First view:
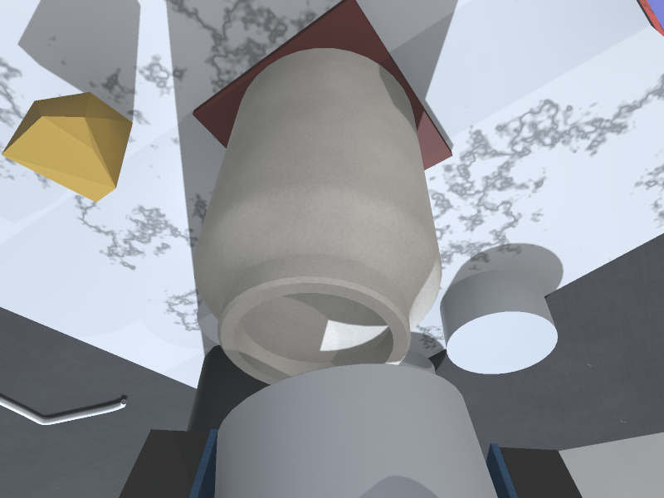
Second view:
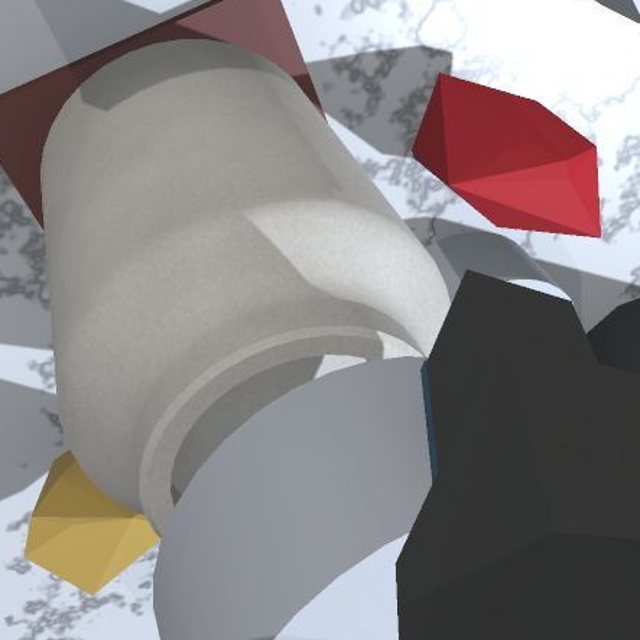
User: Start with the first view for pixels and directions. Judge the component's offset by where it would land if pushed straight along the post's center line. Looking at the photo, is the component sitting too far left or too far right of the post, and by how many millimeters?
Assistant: Too far right, 8 mm

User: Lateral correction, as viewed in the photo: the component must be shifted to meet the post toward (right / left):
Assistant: Left

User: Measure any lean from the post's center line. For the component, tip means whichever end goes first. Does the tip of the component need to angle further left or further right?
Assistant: Further right

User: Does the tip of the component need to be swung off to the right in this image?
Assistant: Yes.

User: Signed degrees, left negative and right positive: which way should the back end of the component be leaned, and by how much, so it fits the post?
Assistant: -8.5°
